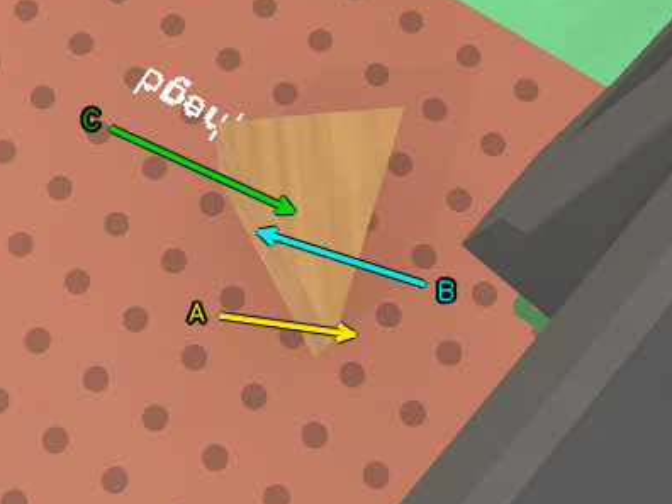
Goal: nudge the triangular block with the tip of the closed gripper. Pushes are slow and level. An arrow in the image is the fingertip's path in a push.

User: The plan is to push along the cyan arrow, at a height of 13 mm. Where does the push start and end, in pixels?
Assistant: From (423, 283) to (260, 232)

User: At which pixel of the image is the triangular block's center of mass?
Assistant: (309, 212)

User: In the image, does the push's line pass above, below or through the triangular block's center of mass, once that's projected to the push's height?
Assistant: Below it

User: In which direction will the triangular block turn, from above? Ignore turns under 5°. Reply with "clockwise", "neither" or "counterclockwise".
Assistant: clockwise
